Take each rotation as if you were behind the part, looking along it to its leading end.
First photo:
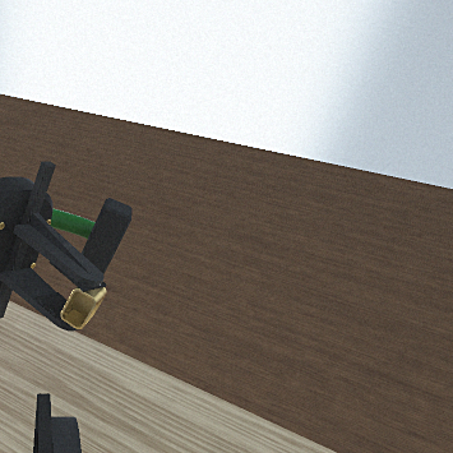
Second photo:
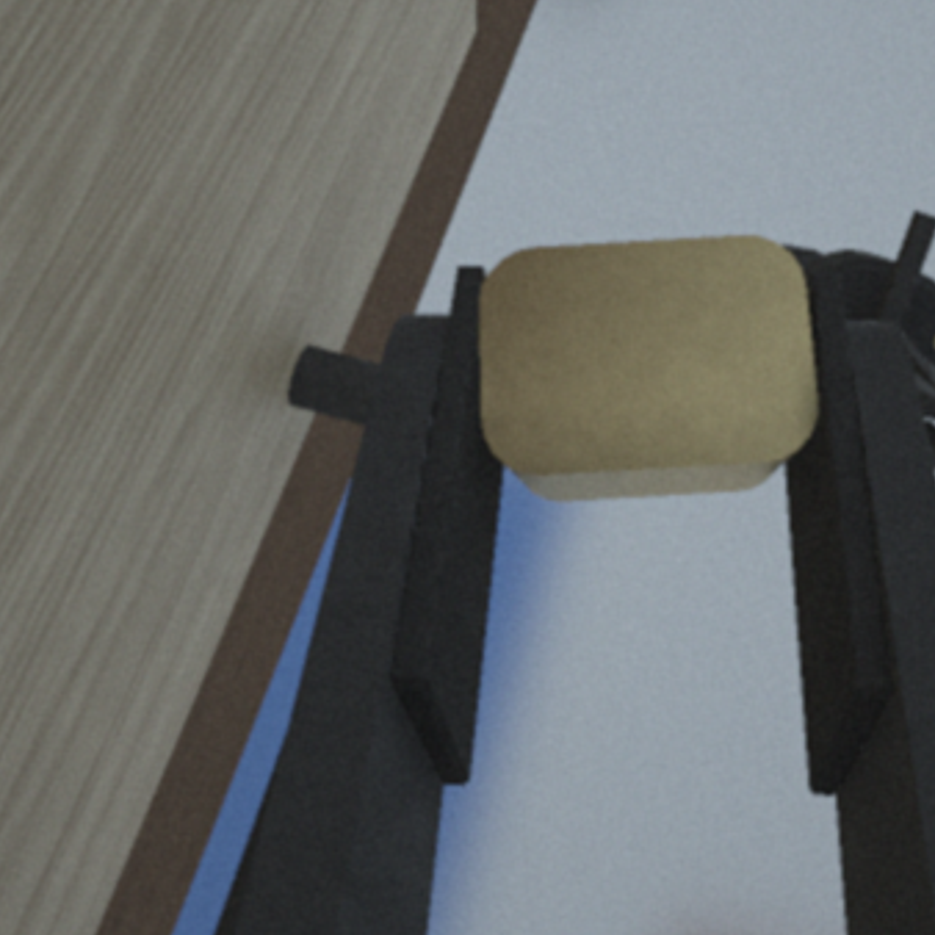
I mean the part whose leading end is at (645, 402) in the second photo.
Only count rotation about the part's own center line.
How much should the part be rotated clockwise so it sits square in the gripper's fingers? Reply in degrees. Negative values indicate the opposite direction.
4
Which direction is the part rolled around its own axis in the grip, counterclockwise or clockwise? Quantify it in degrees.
counterclockwise, 4°
